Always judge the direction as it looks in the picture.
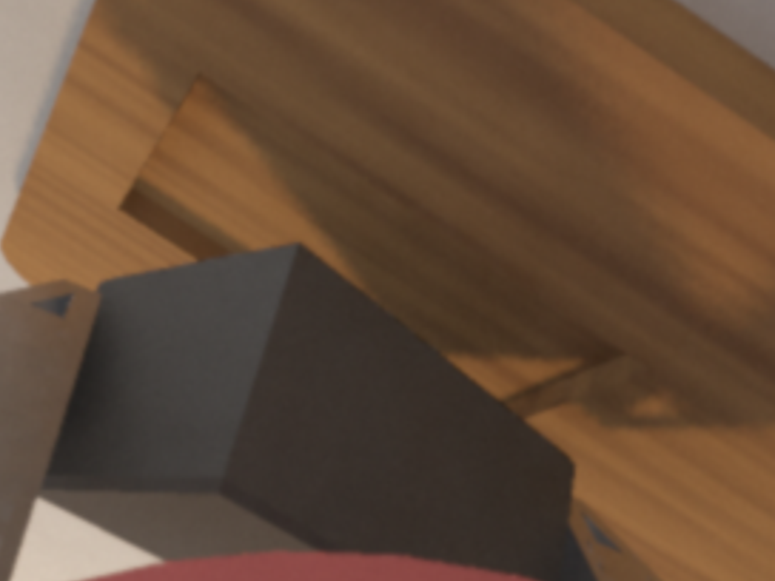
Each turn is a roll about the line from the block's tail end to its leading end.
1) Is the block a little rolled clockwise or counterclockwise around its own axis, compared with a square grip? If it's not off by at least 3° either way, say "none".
Clockwise
